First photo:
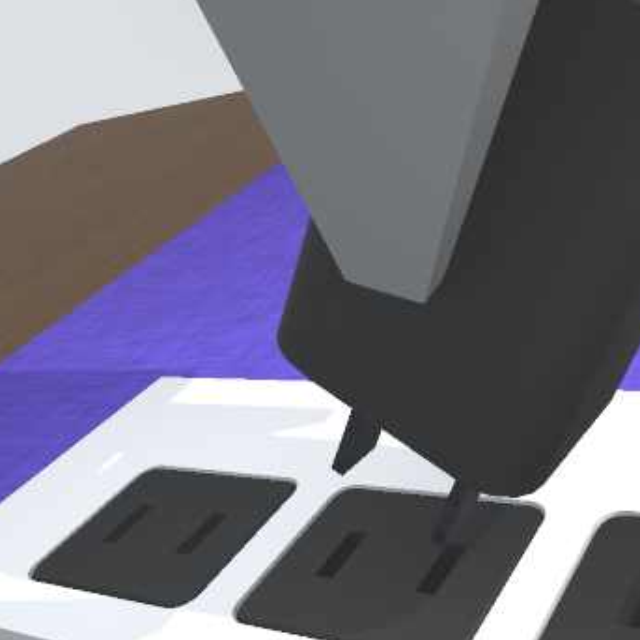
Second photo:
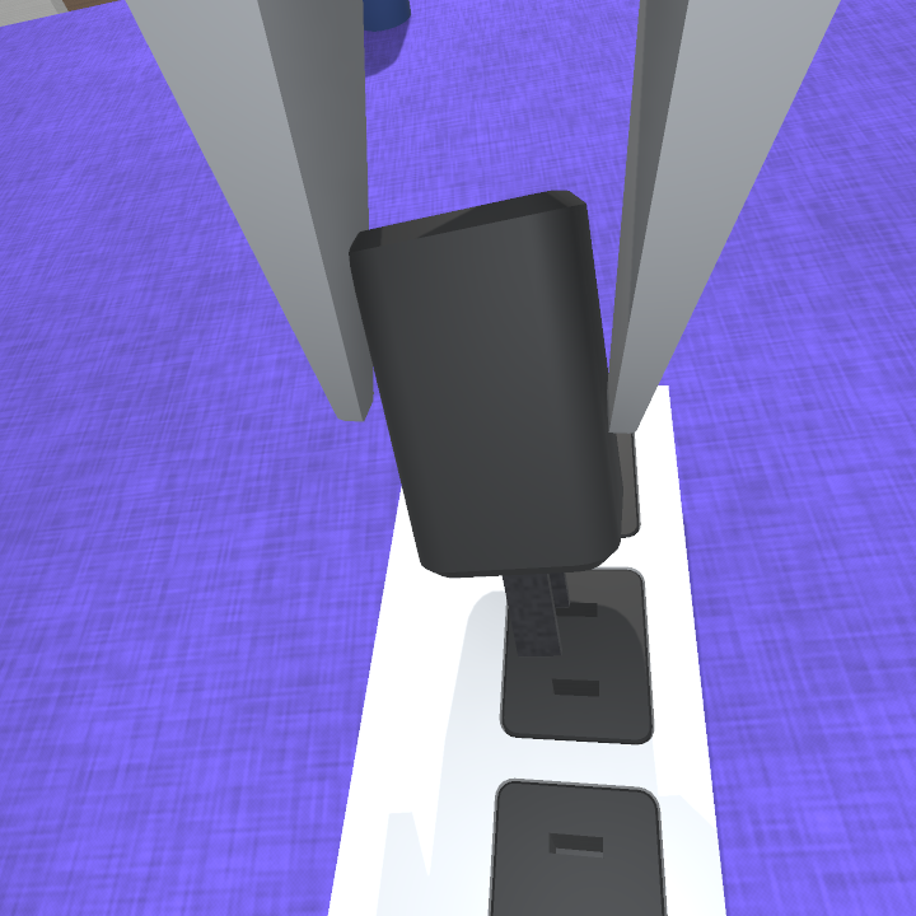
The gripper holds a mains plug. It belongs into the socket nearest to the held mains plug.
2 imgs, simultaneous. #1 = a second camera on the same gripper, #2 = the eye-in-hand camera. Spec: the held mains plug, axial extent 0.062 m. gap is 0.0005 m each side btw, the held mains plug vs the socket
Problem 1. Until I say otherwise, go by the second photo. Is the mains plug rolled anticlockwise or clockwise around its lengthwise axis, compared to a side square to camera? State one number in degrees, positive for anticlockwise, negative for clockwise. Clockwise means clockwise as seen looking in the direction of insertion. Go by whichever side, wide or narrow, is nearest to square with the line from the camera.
-13
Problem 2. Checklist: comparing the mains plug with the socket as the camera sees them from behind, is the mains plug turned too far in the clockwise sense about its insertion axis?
Yes
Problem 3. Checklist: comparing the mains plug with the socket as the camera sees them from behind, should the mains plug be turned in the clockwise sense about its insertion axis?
No
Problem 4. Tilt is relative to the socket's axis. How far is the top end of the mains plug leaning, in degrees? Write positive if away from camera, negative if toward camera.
+35°
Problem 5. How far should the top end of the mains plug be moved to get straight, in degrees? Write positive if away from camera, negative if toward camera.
-35°
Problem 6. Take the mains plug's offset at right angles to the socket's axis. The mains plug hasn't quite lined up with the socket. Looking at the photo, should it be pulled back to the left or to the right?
It should be pulled back to the right.
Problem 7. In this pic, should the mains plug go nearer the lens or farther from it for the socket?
Nearer
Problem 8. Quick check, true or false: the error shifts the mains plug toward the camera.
False
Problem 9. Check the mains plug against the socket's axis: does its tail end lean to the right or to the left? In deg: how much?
Left, 2 degrees
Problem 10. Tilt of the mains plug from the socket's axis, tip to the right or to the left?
Right
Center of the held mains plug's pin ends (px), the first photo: (400, 493)
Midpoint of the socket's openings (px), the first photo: (389, 560)
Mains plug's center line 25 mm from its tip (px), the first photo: (475, 306)
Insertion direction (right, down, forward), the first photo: [0.27, 0.90, 0.34]
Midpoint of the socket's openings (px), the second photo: (575, 647)
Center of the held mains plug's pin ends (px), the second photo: (545, 629)
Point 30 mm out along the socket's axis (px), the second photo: (567, 559)
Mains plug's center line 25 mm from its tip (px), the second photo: (518, 480)
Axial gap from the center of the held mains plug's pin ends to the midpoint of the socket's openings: 5.4 mm
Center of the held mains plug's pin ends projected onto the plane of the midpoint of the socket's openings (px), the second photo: (548, 642)
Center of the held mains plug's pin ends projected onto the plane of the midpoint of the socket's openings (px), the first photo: (414, 534)
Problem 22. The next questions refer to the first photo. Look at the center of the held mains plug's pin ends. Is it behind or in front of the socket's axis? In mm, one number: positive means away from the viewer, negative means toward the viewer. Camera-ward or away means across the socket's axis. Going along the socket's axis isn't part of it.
2.7
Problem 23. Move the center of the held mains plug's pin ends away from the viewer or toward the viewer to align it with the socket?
Toward
